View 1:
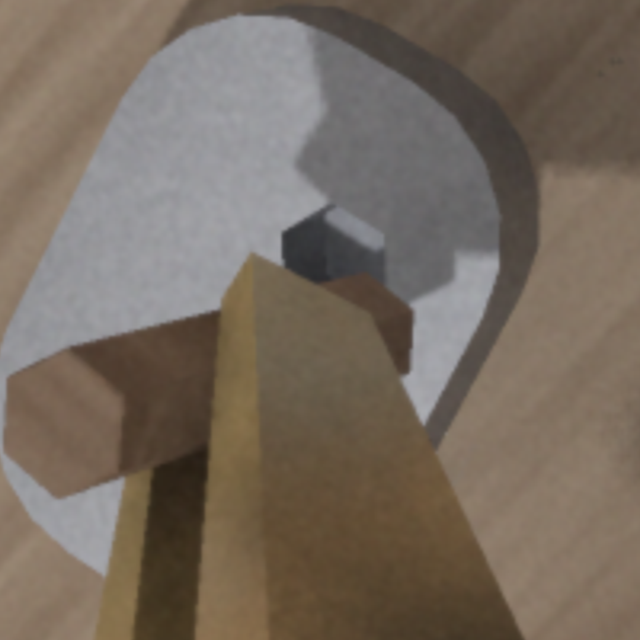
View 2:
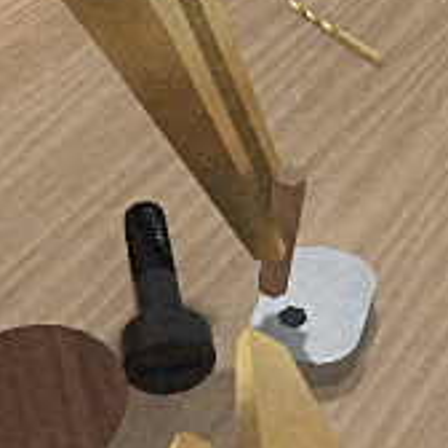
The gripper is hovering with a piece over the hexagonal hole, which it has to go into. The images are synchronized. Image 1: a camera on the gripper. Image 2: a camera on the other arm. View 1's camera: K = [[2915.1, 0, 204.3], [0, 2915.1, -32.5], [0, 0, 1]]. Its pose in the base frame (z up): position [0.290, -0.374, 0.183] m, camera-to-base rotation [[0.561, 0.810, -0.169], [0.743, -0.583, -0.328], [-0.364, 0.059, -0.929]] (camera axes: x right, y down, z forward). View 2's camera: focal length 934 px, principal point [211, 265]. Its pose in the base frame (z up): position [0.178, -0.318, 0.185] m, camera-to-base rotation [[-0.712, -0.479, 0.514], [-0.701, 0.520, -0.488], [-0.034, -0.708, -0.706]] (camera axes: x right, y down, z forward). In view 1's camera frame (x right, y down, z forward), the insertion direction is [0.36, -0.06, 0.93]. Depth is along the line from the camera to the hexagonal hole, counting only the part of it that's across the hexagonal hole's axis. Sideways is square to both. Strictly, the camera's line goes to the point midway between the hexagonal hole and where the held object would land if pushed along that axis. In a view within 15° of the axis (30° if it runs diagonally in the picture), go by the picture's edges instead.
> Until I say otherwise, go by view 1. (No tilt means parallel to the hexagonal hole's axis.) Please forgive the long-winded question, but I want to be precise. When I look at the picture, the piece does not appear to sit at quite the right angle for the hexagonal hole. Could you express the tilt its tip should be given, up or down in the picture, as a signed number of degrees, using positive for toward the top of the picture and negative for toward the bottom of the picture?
+5°
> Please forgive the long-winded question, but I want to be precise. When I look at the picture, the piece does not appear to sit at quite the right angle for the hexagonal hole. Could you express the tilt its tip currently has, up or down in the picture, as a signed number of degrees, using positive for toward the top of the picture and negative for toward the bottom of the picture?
-5°
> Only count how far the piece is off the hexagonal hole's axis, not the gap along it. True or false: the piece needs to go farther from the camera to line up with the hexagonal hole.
True
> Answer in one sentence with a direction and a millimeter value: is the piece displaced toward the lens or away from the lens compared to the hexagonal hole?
It is displaced 3.0 mm toward the lens.
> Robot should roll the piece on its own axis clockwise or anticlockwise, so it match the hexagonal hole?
anticlockwise
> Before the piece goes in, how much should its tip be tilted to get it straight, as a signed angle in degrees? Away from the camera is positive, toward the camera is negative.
+3°
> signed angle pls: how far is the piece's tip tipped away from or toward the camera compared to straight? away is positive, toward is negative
-3°
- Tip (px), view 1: [363, 334]
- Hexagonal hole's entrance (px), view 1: [333, 264]
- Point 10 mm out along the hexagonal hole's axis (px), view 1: [279, 290]
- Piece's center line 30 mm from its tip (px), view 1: [127, 404]
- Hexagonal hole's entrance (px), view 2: [292, 317]
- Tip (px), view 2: [272, 287]
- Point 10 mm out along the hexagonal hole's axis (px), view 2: [293, 289]
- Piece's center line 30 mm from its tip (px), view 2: [287, 197]
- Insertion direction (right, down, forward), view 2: [0.03, 0.71, 0.71]
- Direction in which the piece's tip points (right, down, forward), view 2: [-0.06, 0.68, 0.73]
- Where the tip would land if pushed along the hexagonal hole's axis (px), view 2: [271, 312]
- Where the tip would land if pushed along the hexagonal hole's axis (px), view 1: [407, 309]
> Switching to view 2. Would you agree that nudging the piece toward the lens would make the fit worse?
No
